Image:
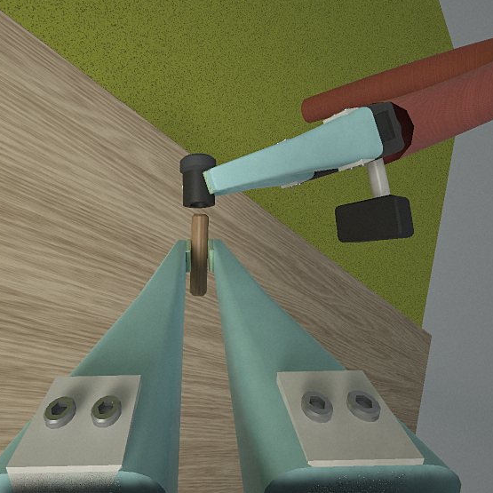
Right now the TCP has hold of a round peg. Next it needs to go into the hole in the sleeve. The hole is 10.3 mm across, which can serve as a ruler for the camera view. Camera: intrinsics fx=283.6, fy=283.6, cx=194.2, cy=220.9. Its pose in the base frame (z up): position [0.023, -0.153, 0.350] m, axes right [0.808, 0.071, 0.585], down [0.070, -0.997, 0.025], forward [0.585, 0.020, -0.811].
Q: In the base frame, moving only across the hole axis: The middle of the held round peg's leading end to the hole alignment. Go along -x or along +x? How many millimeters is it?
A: 1.2 mm -x
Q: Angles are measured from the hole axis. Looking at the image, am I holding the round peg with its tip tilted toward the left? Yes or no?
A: No
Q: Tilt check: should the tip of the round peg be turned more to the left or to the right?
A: left
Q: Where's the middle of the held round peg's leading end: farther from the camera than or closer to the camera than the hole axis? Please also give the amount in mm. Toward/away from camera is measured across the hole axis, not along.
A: Can't tell exactly from this view: probably between 8.0 mm closer and 4.0 mm farther. A closer look or another angle would help.
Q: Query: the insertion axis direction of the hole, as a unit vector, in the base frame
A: [0.00, 0.99, -0.16]
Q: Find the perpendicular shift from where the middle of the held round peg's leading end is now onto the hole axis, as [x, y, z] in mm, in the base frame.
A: [-1.2, 0.1, 0.6]
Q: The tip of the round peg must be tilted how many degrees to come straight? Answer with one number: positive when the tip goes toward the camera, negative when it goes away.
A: -6°
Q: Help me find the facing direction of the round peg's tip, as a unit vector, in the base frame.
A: [-0.03, 1.00, -0.04]
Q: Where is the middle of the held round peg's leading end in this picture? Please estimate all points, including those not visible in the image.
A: (200, 214)
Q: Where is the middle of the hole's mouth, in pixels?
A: (199, 205)
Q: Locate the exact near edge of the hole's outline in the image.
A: (199, 203)
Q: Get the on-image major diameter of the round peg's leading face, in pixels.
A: 12
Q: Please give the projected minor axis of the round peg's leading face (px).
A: 1
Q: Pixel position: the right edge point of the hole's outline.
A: (208, 204)
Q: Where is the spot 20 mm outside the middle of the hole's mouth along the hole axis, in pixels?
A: (199, 241)
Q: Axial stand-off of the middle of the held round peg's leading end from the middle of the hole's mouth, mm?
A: 4.9 mm
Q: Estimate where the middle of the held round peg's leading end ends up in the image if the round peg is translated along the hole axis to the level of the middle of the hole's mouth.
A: (200, 205)
